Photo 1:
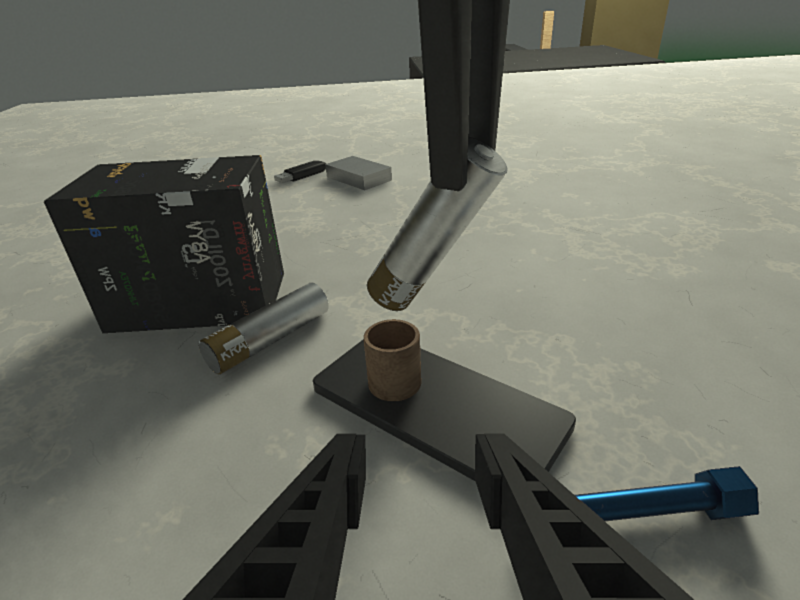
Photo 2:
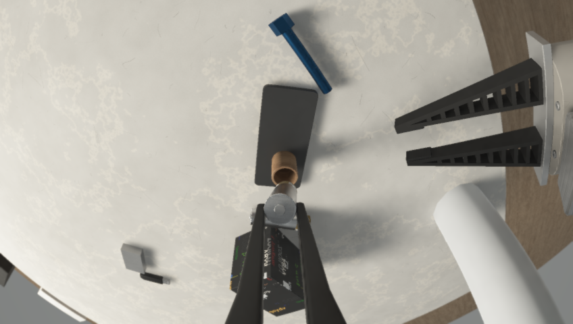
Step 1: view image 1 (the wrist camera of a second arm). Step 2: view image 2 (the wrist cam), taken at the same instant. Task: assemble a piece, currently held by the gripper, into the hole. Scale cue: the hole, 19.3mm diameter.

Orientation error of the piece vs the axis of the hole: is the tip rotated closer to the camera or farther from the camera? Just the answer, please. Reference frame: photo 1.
farther
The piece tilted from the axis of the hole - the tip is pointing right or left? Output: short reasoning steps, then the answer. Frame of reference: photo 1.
Tip at (388, 293)
50 mm back along its center line: (456, 192)
If it were straight, that would be at (379, 163)
The difference has a component of 74.2 px right
At about 3.09 px/mm, that's 74.2 / 3.09 = 24.0 mm
Its rear end leans asin(24.0 / 50) = 29° that way, so its tip points left
=> left
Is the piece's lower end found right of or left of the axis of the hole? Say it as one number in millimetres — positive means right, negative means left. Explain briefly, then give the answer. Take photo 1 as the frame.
Tip at (388, 293), hole at (391, 334)
Gap along the axis ≈ 19.7 mm
Pushed straight in, it lands at (391, 334)
Its miss has a component of 0.5 px left
Scale that way ≈ 2.49 px/mm
Offset = 0.5 / 2.49 = 0.2 mm
=> -0.2
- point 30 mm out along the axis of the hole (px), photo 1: (387, 269)
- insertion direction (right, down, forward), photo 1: [0.05, 0.84, 0.54]
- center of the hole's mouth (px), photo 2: (284, 177)
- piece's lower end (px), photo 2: (285, 192)
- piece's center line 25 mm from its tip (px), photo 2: (284, 197)
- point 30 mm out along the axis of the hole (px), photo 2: (286, 200)
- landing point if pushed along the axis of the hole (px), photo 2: (284, 177)
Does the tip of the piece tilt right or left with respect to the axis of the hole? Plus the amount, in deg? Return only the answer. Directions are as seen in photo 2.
3° right
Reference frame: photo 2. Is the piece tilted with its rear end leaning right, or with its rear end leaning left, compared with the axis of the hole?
left
